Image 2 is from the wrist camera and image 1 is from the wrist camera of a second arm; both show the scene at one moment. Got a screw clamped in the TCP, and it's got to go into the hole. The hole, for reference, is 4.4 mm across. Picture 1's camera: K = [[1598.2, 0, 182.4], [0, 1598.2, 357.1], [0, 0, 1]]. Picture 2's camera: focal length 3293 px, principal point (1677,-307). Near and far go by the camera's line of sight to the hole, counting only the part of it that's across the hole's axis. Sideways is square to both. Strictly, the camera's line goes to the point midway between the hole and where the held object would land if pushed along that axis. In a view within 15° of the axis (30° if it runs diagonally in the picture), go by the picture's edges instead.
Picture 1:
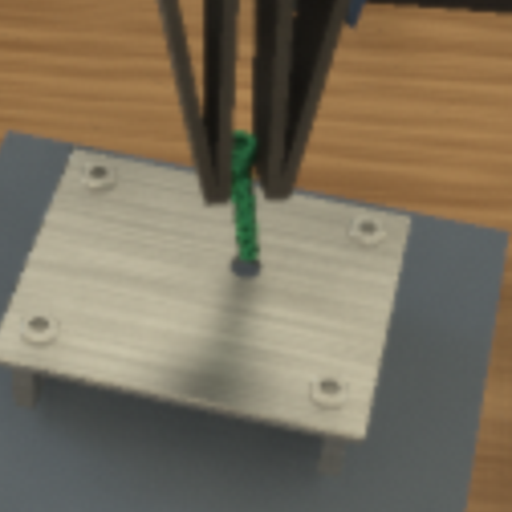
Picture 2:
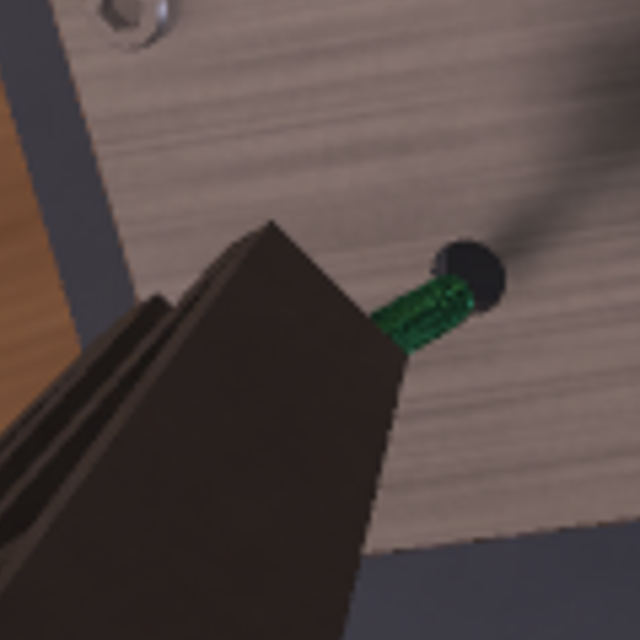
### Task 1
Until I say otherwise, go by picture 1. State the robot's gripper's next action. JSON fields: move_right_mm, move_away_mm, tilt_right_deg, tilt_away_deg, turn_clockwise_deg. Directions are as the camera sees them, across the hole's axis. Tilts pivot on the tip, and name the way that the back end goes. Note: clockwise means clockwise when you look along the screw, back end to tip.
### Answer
{"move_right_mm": -0.2, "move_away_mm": -0.4, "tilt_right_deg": 7, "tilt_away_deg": 7, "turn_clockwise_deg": 0}
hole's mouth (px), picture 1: (245,266)
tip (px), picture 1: (248,253)
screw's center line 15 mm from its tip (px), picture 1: (242,183)
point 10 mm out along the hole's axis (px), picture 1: (251,215)
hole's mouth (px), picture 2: (468,277)
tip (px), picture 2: (448,300)
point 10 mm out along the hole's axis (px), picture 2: (376,348)
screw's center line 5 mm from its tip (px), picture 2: (408,323)
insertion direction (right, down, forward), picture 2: [0.13, -0.20, 0.97]
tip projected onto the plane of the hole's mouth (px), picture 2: (468,285)
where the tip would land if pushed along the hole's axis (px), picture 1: (247,264)
